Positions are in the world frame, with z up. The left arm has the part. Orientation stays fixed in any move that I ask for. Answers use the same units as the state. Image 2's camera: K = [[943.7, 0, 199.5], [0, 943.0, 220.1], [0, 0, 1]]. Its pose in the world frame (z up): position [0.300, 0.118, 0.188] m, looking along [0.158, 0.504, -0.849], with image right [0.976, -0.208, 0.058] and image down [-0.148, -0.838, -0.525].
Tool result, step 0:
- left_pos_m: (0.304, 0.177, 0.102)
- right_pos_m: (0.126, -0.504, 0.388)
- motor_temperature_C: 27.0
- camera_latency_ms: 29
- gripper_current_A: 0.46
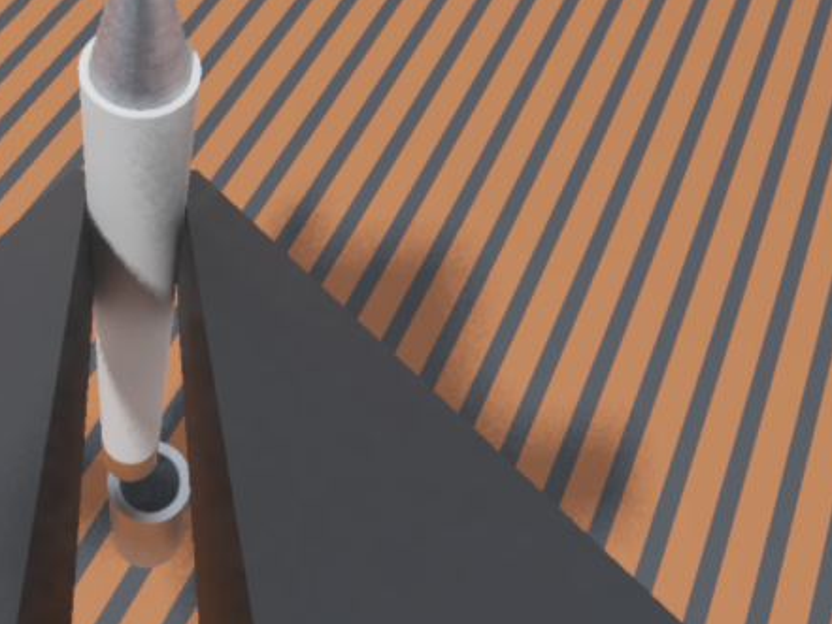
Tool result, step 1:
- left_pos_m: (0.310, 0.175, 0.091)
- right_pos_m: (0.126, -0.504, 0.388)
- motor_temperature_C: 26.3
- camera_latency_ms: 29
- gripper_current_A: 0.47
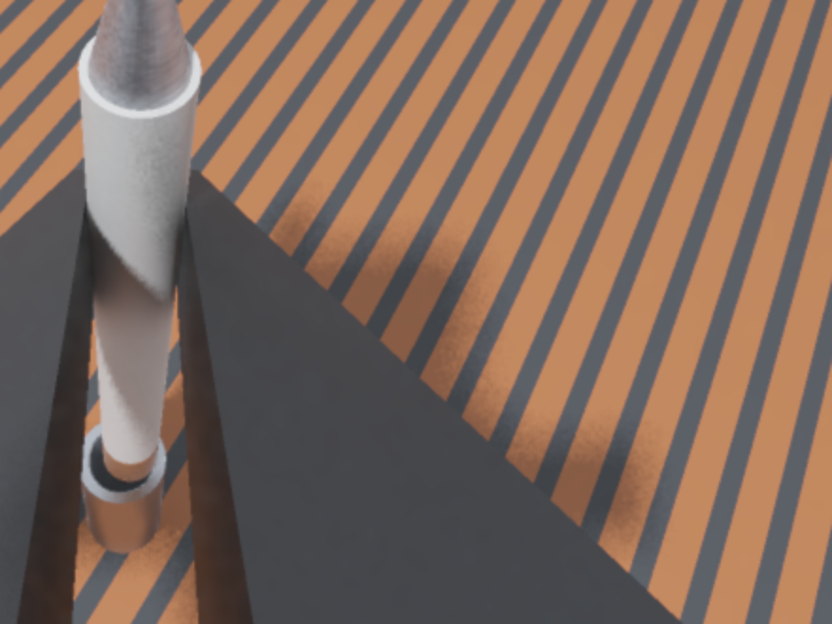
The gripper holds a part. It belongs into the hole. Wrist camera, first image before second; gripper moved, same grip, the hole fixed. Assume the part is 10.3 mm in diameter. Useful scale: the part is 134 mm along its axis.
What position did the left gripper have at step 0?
(0.304, 0.177, 0.102)

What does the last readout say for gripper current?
0.47 A

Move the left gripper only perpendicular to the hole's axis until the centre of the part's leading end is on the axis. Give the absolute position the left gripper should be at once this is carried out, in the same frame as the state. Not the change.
(0.308, 0.175, 0.091)

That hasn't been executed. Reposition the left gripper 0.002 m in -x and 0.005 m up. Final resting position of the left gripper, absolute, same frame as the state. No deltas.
(0.308, 0.175, 0.096)
